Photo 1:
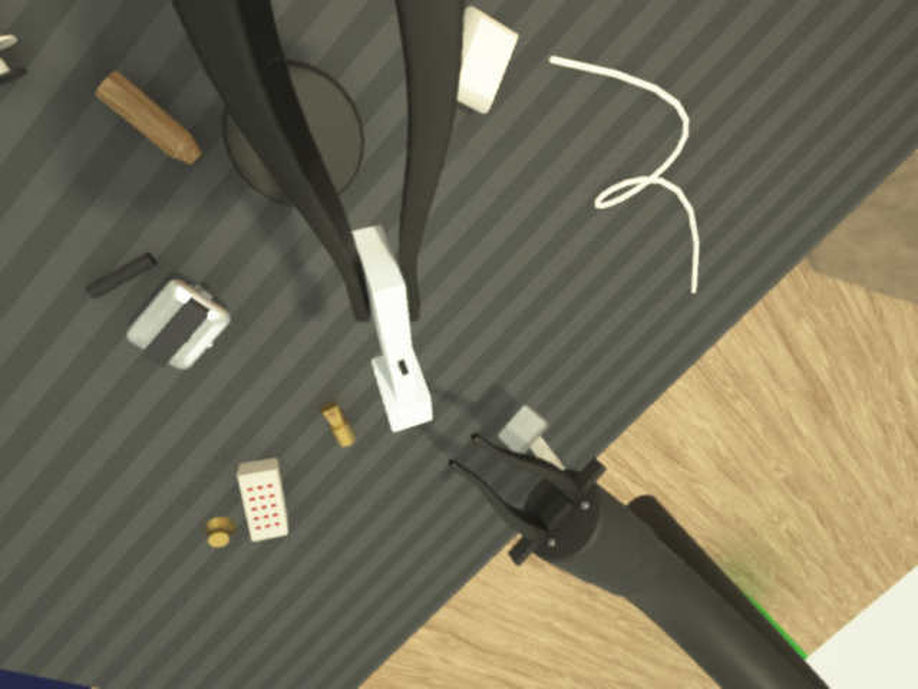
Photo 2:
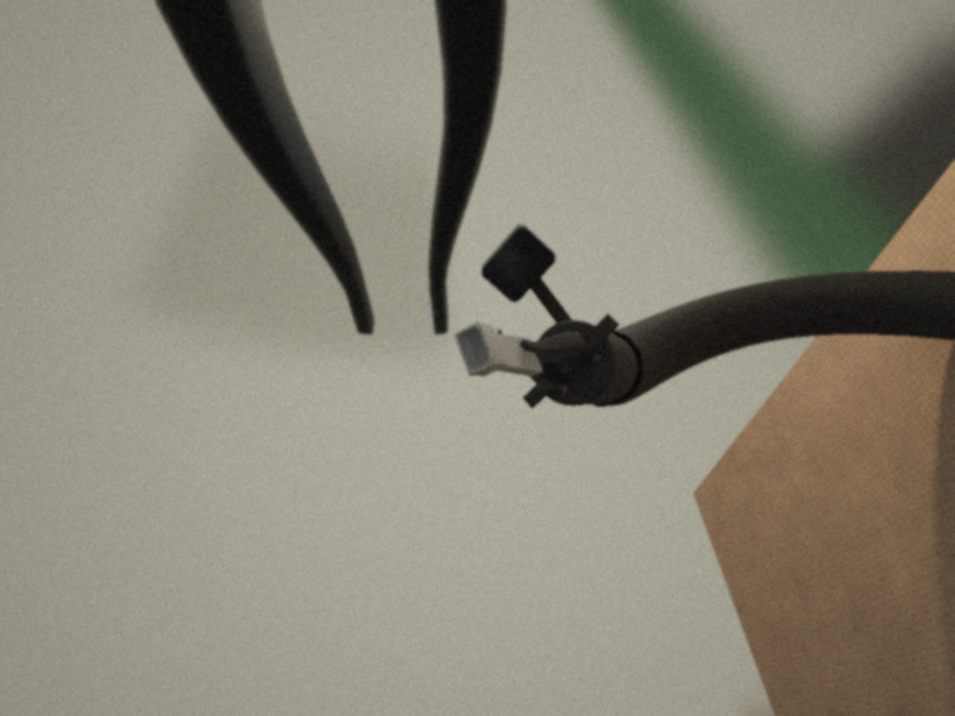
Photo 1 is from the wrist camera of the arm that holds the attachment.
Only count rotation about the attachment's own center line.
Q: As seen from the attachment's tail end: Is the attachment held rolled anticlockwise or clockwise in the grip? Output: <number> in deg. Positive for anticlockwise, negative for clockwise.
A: 20
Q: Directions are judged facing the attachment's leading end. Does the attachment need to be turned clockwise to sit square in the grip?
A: no
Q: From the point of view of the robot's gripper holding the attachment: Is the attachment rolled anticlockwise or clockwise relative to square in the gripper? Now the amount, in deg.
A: 20° anticlockwise
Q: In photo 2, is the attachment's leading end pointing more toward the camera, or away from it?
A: toward
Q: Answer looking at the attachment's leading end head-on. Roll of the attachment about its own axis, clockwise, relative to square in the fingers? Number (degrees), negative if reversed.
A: 20
